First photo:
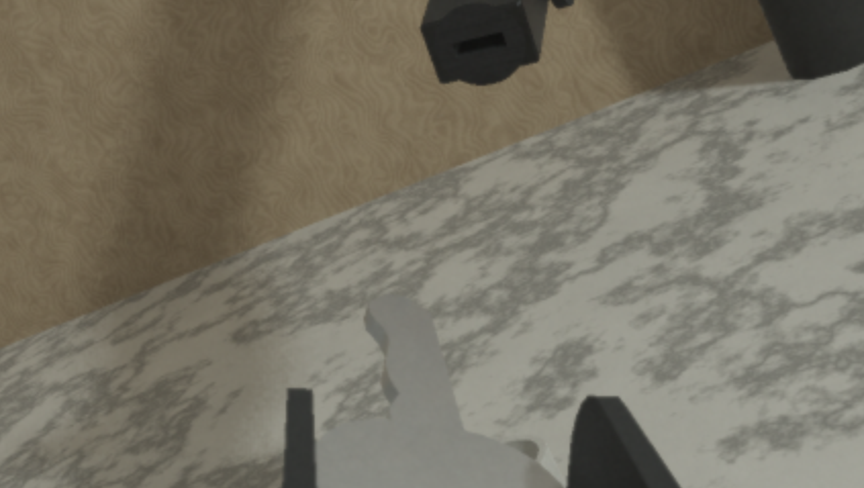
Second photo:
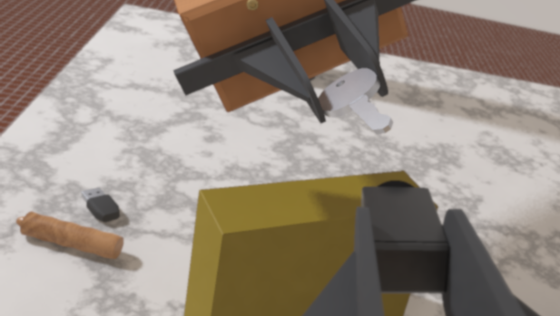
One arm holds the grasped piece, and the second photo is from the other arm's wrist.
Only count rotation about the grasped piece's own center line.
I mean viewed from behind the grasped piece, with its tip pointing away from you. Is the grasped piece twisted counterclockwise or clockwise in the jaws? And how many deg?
10° clockwise
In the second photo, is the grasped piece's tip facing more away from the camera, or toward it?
Toward
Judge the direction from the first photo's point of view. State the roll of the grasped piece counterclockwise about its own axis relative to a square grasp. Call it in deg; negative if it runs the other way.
-10
